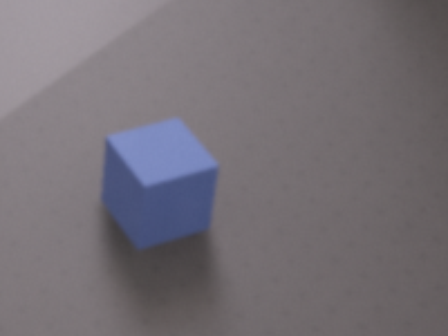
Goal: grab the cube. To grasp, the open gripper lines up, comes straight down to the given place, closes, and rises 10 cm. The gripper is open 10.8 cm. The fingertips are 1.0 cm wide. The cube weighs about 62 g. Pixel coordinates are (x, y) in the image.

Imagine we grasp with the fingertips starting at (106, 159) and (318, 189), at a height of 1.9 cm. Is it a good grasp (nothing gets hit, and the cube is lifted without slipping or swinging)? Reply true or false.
false
